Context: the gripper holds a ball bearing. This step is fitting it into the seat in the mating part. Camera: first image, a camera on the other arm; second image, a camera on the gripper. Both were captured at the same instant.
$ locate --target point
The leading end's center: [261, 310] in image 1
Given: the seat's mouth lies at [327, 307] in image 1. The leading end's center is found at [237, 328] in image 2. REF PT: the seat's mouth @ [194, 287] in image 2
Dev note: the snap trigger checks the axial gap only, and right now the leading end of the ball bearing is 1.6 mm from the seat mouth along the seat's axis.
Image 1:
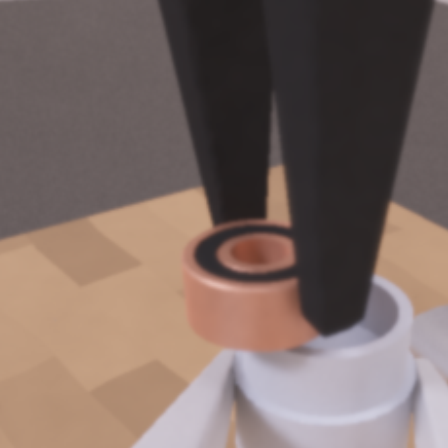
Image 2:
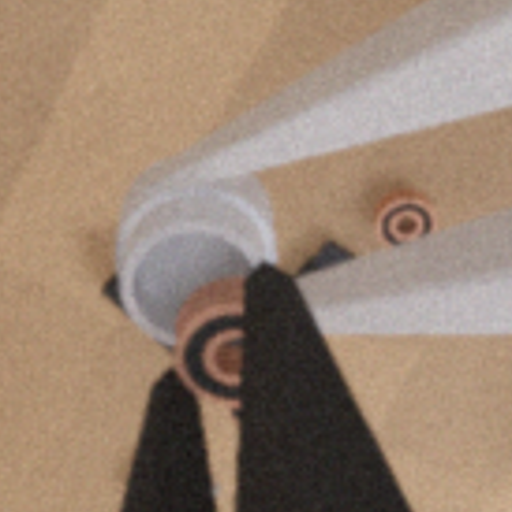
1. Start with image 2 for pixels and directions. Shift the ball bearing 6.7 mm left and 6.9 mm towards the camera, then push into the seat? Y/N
Yes. It's already straight, so go ahead.
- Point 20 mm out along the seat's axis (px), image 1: [334, 169]
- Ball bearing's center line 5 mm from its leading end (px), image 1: [260, 276]
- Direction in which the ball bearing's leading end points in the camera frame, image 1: [-0.02, 0.84, 0.54]
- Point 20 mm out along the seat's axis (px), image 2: [192, 352]
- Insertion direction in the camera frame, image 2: [0.14, -0.51, 0.85]
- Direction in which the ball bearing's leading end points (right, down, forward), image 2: [0.16, -0.53, 0.83]
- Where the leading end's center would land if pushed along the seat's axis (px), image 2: [236, 323]
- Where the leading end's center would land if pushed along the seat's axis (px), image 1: [261, 320]
